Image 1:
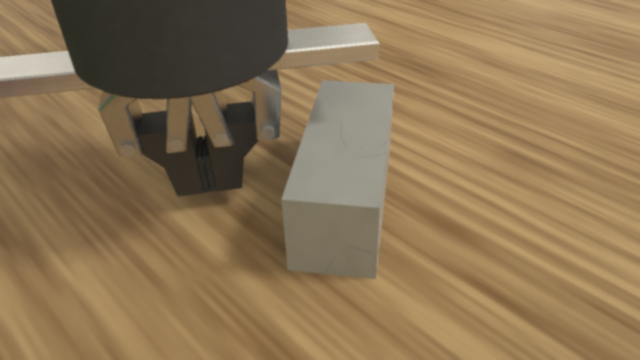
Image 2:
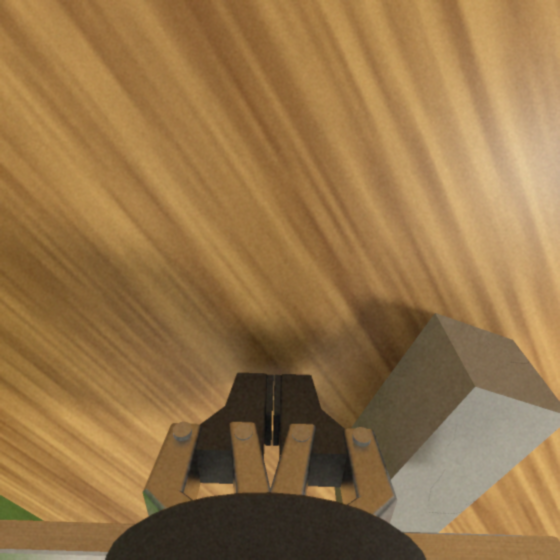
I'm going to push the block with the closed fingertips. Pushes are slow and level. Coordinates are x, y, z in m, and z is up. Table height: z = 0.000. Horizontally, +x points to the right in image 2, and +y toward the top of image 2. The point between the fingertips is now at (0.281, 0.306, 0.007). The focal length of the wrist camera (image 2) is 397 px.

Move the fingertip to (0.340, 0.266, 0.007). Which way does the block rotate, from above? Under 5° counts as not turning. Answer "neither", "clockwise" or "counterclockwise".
counterclockwise

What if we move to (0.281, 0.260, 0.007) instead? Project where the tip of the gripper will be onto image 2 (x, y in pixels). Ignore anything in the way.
(274, 478)

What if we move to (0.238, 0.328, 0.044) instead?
(57, 449)
